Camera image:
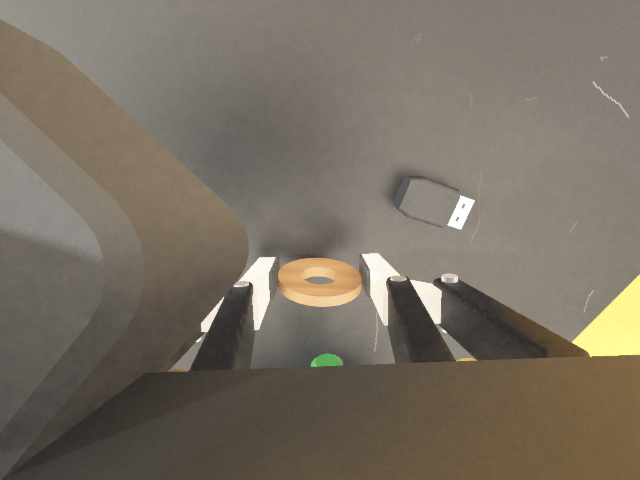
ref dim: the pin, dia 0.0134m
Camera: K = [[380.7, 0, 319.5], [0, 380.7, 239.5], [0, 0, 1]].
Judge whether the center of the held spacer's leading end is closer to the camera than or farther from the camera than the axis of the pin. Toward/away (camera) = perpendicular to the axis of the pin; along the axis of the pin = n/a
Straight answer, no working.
farther
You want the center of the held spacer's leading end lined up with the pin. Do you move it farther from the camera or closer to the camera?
closer
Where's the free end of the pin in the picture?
(326, 361)
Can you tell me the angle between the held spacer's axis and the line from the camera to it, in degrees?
61.5
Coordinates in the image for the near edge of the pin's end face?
(327, 368)
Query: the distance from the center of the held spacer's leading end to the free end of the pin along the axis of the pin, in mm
31.0
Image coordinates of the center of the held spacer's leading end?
(319, 285)
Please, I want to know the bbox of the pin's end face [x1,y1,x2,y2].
[315, 353, 337, 368]
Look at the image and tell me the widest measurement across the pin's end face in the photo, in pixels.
23
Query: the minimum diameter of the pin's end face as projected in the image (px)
15
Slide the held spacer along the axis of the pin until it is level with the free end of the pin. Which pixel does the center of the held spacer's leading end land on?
(325, 348)
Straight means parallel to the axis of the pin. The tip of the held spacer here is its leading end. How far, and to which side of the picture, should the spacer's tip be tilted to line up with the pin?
8.0° to the right
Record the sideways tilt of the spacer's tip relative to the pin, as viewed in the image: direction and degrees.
Left, 8.0°
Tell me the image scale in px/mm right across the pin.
2.4
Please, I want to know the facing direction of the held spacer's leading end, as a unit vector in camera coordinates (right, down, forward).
[-0.05, 0.93, 0.37]
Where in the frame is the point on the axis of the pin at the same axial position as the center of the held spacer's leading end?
(319, 295)
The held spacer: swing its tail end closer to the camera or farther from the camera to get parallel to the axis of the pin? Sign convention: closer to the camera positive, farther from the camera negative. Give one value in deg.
-0.9
